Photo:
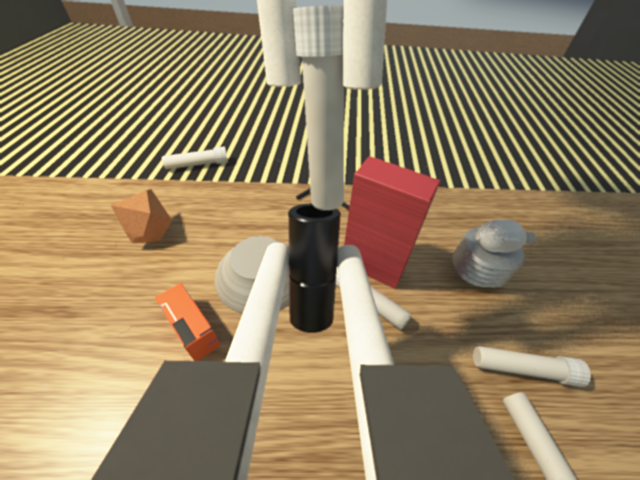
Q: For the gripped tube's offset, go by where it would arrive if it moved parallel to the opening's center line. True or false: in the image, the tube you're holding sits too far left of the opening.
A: False
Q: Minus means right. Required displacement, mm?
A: 5 mm
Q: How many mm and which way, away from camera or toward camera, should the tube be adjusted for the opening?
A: 2 mm away from the camera.
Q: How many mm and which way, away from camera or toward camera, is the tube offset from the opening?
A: 2 mm toward the camera.
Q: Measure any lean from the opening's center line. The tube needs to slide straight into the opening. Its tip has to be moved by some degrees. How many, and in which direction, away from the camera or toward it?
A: 9 degrees, toward the camera.
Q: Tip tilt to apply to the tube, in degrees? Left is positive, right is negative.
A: +4°
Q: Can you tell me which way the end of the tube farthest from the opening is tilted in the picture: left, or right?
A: Left
